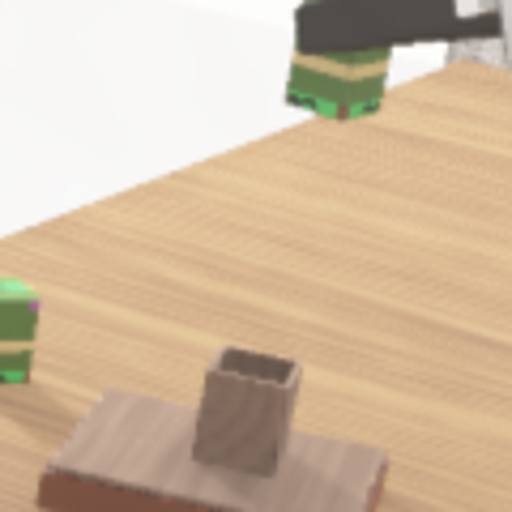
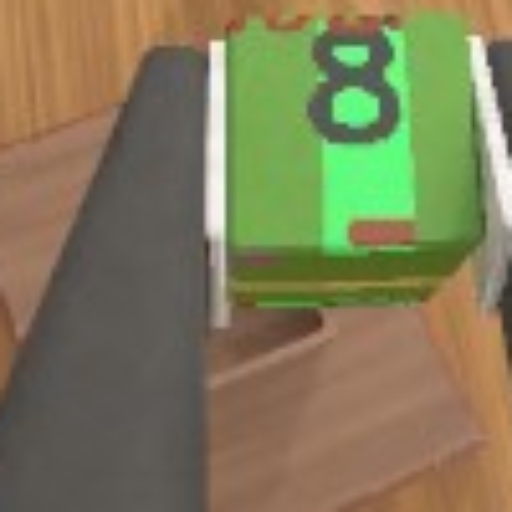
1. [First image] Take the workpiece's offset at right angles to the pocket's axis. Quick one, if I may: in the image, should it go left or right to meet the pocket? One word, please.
left

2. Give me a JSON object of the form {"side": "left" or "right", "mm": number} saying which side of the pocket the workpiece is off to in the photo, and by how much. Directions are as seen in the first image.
{"side": "right", "mm": 7}

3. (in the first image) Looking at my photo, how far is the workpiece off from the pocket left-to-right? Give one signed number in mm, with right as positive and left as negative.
+7 mm

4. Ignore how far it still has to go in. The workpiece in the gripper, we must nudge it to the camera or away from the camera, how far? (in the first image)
To the camera, 6 mm.

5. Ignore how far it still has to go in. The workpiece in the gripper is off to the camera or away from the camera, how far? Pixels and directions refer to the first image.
Away from the camera, 6 mm.

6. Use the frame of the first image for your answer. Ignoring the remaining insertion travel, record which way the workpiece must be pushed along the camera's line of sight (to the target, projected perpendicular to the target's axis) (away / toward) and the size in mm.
Toward, 6 mm
